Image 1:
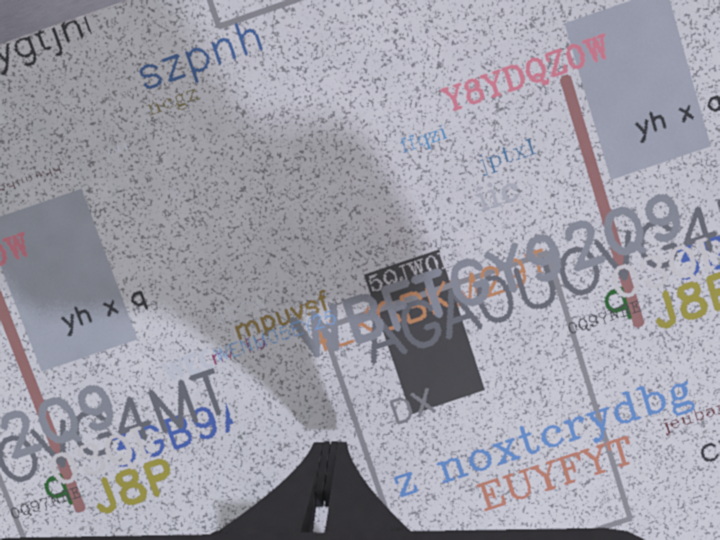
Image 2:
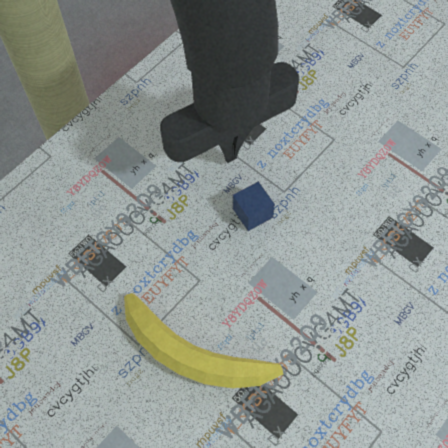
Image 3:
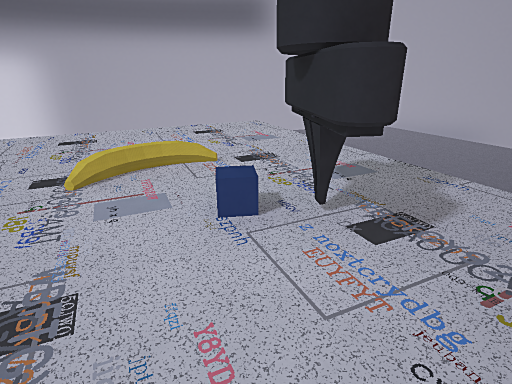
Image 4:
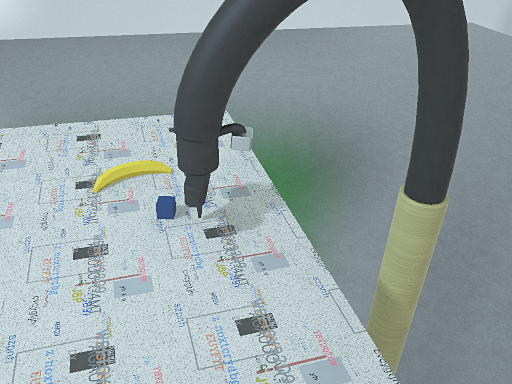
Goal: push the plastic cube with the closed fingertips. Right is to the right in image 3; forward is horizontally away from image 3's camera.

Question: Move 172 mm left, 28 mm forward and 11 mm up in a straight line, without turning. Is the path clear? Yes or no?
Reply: No
